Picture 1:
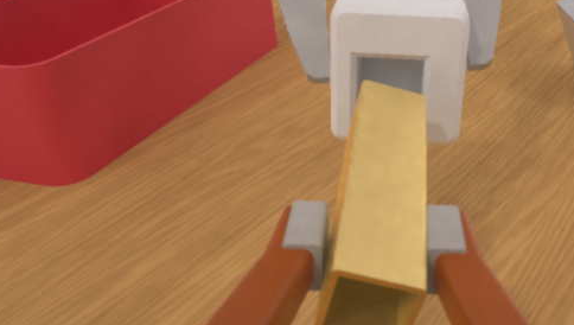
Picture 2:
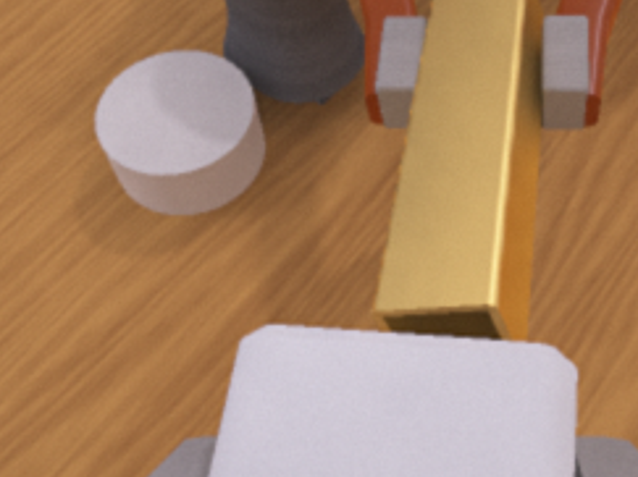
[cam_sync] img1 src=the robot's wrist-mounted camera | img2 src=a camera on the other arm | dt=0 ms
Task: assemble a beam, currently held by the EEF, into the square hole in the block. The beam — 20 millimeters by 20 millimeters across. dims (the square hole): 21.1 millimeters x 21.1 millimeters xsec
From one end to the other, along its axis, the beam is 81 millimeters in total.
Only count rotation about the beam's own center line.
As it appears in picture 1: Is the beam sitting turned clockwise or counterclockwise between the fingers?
clockwise
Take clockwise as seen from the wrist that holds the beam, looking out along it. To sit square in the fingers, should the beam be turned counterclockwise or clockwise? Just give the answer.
counterclockwise
